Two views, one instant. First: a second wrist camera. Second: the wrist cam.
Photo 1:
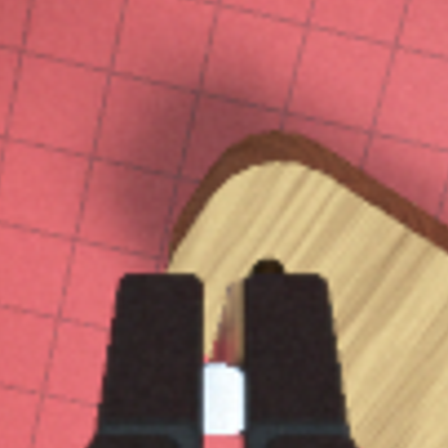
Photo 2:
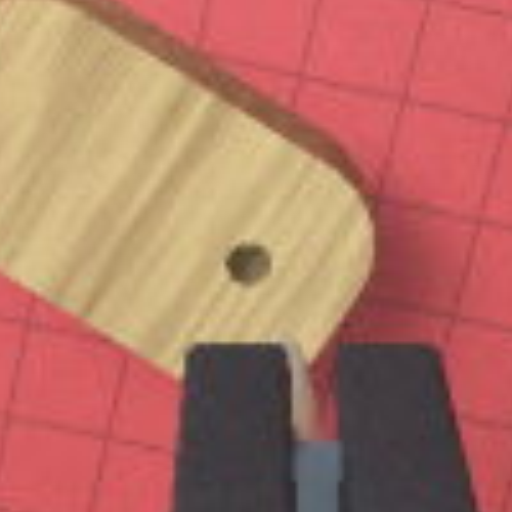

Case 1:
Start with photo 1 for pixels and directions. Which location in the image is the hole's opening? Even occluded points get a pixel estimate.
[267, 275]
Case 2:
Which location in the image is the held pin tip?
[244, 278]
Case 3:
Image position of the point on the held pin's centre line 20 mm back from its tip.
[230, 342]
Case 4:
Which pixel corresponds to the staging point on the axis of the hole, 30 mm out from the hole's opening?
[273, 371]
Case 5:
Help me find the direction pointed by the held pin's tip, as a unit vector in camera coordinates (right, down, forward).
[0.10, -0.42, 0.90]
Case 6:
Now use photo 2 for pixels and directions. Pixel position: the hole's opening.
[248, 264]
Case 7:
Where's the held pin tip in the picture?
[279, 335]
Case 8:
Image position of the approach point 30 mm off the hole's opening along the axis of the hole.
[247, 370]
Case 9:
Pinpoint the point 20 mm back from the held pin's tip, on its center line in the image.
[301, 413]
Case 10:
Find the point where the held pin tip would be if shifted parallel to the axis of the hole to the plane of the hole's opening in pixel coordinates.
[278, 298]
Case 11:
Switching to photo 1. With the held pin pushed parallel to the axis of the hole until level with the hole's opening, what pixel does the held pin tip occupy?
[243, 246]
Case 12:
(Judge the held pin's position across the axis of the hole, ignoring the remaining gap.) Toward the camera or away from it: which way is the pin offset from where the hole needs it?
Toward
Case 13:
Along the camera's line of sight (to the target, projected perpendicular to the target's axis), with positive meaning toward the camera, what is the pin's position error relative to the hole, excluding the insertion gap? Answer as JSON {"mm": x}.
{"mm": 4}
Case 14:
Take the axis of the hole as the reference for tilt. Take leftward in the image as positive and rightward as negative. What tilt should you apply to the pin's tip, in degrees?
5°
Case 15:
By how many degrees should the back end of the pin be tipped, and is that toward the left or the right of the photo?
5°, toward the right.
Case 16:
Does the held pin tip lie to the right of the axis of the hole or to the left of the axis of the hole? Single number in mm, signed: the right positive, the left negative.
-3
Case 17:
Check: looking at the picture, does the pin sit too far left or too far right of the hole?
Too far left
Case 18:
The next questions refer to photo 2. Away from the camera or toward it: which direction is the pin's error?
Away from the camera.
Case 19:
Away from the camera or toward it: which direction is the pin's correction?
Toward the camera.
